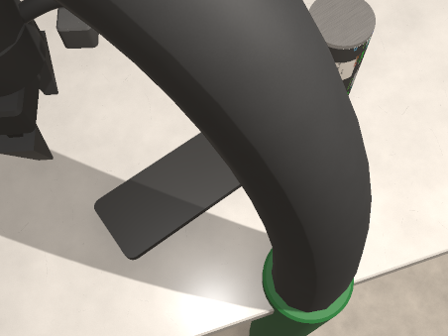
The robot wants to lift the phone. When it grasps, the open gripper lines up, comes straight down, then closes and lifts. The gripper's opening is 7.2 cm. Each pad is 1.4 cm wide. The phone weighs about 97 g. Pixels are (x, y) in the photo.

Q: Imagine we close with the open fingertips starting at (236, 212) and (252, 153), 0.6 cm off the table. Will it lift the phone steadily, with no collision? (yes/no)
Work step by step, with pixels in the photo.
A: Way in: clear.
The fingers overlap it by 0.4 cm from their tips.
They meet a corner or a slope.
That's too steep for friction to hold.
Answer: no
